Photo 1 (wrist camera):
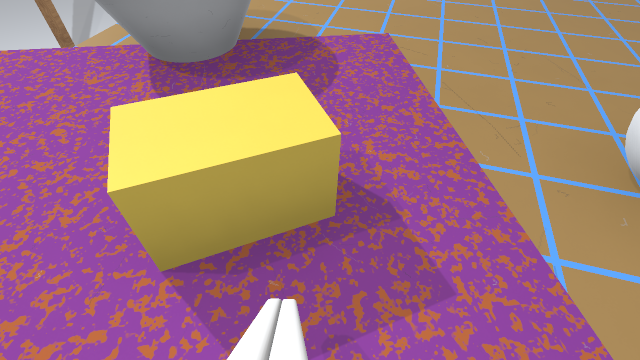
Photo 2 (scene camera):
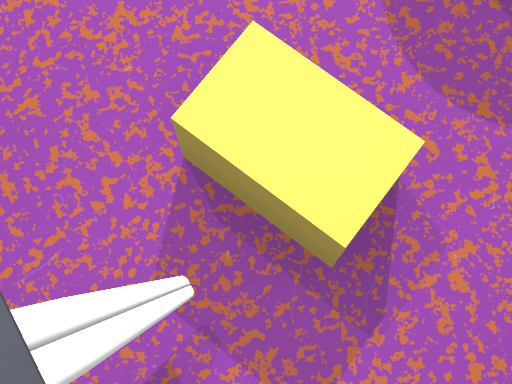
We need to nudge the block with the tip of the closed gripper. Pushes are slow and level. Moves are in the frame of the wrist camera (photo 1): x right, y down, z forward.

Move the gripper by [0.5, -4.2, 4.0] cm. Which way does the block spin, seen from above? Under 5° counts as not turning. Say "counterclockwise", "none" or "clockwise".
counterclockwise

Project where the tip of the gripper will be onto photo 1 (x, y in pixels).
[304, 168]

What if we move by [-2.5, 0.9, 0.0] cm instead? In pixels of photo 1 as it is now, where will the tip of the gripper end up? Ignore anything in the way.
[197, 337]

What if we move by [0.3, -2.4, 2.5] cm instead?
[296, 215]

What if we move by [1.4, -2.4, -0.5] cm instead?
[331, 227]

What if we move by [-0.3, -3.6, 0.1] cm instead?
[273, 184]
